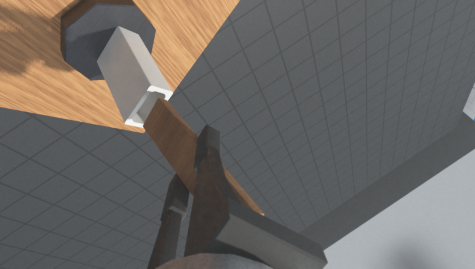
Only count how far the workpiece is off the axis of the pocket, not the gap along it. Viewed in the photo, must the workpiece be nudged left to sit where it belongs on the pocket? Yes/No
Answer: Yes

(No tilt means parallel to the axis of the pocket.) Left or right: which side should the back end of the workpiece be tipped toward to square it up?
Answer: Left

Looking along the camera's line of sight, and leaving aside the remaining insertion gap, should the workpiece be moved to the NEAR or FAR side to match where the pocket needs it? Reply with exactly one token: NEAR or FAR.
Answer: FAR

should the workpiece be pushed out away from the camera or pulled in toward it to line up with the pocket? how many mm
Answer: pushed out away from the camera, 3.9 mm

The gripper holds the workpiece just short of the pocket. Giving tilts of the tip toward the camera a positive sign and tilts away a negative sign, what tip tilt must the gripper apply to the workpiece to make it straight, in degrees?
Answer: +6°

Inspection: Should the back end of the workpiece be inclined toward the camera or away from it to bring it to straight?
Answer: The back end should be inclined 6° away from the camera.

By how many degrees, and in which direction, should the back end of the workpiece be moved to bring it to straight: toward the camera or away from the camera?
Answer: 6°, away from the camera
